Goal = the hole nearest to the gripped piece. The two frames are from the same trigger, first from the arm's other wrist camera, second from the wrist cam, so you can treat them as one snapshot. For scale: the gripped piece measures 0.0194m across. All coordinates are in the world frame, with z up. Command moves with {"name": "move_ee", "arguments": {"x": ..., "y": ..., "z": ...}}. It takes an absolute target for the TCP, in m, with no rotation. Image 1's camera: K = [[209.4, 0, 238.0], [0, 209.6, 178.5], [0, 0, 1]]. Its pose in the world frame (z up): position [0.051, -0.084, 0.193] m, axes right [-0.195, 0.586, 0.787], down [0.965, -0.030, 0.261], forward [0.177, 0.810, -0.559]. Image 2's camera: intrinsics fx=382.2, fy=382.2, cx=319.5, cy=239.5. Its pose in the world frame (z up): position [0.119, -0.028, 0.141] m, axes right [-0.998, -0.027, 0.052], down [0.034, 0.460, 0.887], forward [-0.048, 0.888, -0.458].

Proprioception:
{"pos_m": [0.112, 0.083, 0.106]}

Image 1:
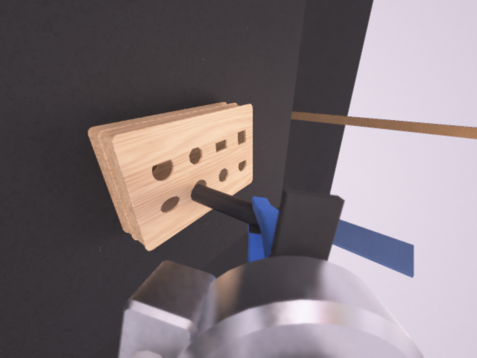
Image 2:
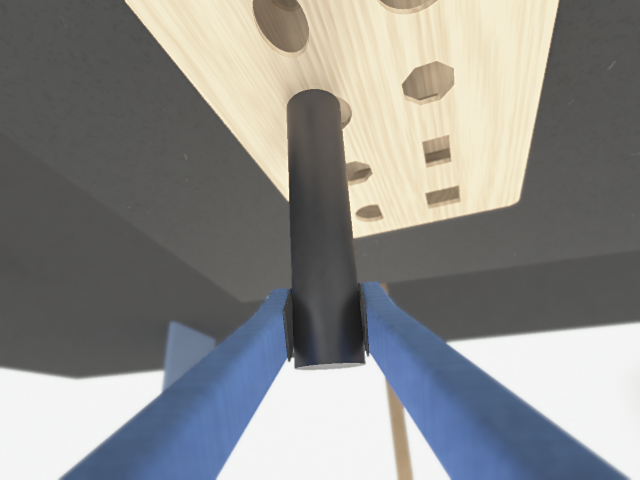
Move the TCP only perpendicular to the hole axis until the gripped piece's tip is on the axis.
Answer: {"name": "move_ee", "arguments": {"x": 0.107, "y": 0.087, "z": 0.106}}
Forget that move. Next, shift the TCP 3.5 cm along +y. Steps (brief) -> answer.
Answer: Now at [0.112, 0.083, 0.106]
Move by [0.000, 0.035, 0.000]
x: 0.112 + 0.000 = 0.112
y: 0.083 + 0.035 = 0.118
z: 0.106 + 0.000 = 0.106
Answer: {"name": "move_ee", "arguments": {"x": 0.112, "y": 0.118, "z": 0.106}}
